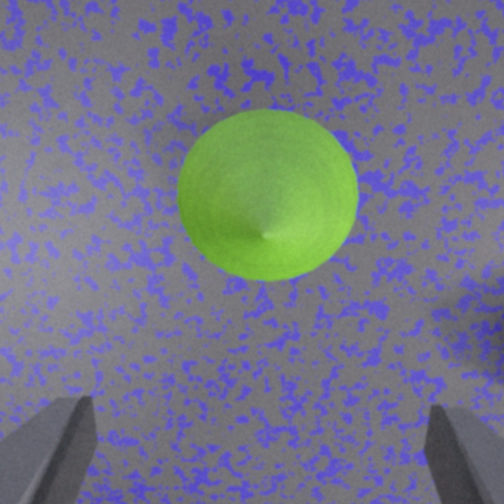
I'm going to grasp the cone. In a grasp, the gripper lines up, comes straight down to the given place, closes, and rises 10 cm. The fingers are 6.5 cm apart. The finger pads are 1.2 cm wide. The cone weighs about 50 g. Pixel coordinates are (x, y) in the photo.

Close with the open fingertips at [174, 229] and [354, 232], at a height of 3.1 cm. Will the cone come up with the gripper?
No.
